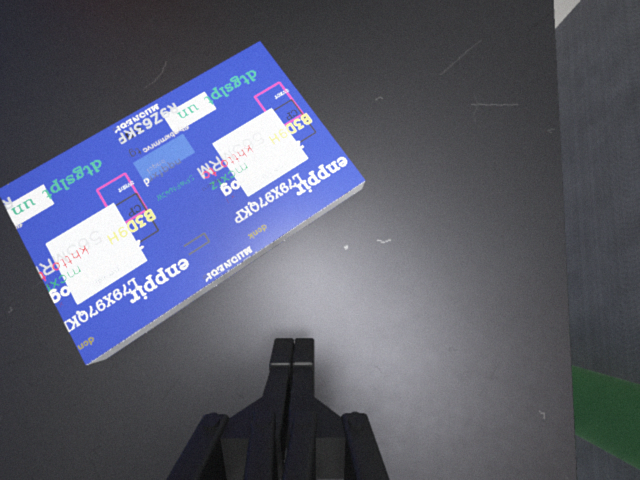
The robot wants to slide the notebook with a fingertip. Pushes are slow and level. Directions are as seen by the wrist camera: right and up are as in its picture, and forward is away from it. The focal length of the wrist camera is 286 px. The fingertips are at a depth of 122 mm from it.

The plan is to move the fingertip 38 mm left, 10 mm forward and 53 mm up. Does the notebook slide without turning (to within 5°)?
Yes.

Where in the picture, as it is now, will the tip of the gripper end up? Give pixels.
(215, 233)

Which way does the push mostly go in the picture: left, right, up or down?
up

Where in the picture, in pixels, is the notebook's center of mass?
(188, 189)

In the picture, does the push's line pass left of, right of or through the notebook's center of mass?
Through it

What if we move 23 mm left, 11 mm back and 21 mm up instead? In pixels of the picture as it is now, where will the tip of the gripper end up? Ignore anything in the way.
(232, 315)
